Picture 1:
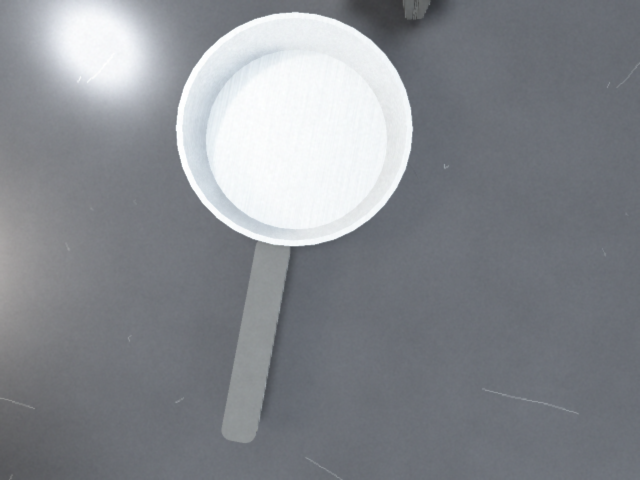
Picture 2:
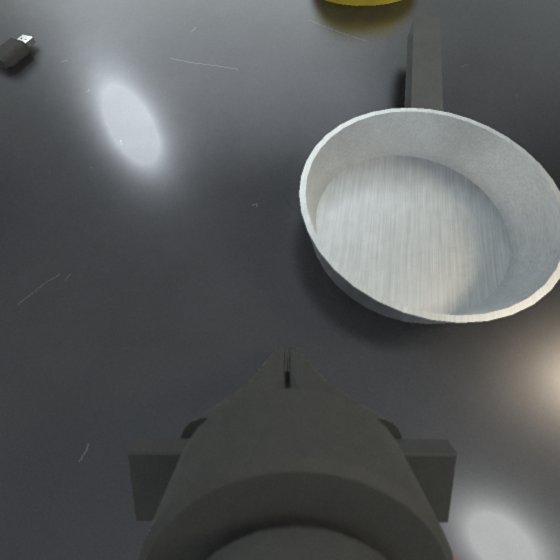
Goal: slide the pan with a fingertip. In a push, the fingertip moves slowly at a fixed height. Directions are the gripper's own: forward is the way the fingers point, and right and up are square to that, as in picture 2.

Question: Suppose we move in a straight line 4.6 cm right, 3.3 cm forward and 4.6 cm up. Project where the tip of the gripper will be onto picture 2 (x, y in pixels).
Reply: [359, 261]

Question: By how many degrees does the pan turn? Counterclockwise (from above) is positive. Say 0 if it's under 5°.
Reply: 0

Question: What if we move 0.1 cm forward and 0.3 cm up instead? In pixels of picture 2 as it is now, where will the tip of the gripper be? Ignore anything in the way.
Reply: [286, 347]

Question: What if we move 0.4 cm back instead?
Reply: [286, 355]

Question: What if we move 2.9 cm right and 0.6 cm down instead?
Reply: [339, 363]
